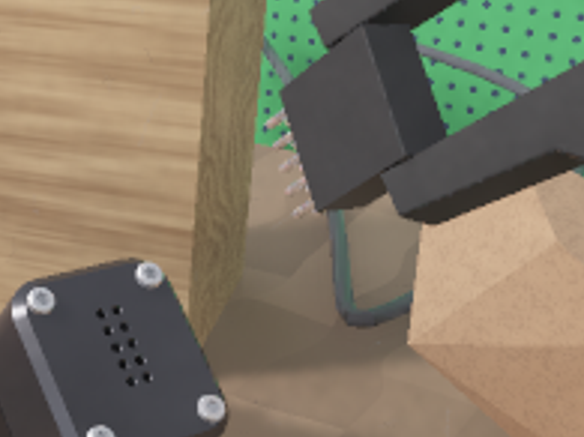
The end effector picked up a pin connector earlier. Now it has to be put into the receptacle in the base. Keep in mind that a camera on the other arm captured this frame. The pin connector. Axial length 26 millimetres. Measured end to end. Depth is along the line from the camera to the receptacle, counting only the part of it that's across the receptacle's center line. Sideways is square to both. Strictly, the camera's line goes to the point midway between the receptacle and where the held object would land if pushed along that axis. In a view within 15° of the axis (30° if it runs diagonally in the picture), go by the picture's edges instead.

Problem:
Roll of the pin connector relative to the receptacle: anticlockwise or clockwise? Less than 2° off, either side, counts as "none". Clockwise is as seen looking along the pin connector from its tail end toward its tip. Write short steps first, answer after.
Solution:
Across its tip, its midline runs from [278, 120] to [308, 217]
Matched to the receptacle, that would run from [273, 121] to [312, 216]
So it's rolled about 6° clockwise
Answer: clockwise
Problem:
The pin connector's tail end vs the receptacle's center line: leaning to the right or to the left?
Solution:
right
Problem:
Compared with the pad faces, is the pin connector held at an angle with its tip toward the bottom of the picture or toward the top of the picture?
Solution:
up
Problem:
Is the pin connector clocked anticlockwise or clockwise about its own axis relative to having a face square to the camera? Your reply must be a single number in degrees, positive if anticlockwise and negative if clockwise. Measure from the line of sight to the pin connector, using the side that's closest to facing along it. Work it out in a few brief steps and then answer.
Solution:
Across its tip, its midline runs from [278, 120] to [308, 217]
Square to the camera, that would run from [261, 126] to [325, 211]
So it's rolled about 25° clockwise
Answer: -25
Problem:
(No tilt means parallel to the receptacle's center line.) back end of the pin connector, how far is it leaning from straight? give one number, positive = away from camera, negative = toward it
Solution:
-3°
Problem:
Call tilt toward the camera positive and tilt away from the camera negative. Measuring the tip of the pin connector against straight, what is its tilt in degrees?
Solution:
-3°
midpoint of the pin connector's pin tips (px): [293, 168]
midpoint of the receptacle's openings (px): [124, 345]
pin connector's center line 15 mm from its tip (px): [355, 124]
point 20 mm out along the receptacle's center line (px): [169, 298]
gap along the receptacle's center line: 64.5 mm
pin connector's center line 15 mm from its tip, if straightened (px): [348, 111]
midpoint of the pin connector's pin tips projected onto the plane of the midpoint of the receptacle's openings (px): [119, 346]
